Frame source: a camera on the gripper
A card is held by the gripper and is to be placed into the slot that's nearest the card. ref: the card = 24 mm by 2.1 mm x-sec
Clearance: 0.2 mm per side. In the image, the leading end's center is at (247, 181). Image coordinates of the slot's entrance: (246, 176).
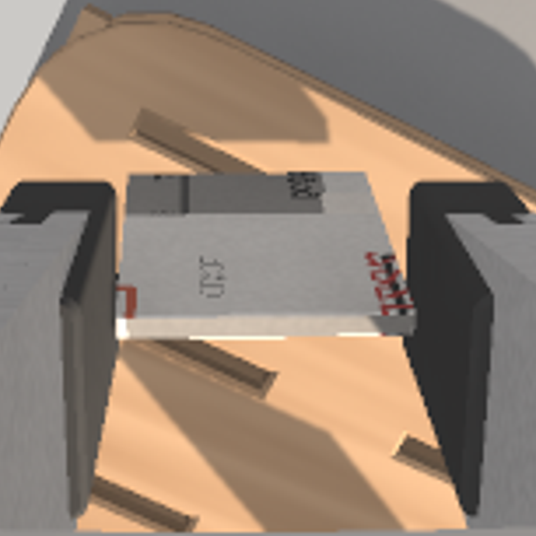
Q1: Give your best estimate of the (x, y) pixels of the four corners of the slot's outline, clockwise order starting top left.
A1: (145, 114), (355, 216), (344, 237), (134, 135)

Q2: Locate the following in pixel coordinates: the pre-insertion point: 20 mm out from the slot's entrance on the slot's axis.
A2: (255, 219)

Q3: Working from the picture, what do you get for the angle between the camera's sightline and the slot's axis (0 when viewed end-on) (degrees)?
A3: 11.3°

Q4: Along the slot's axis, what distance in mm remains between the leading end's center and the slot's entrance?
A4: Unclear from nearly end-on: about 0 to 10 mm. A side view would settle it.

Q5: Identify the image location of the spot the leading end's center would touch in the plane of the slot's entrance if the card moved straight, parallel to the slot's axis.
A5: (245, 176)

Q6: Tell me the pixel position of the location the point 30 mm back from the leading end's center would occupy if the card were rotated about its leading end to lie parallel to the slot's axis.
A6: (262, 255)

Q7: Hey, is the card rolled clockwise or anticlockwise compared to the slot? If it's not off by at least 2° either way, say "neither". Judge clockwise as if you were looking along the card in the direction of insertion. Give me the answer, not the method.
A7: anticlockwise

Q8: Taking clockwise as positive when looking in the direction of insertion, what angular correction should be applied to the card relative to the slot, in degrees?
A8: 26.5°

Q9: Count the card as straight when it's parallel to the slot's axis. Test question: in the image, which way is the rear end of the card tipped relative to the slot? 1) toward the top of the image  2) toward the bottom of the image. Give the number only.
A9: 2

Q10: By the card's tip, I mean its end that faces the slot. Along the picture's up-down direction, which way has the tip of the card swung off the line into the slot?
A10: Upward
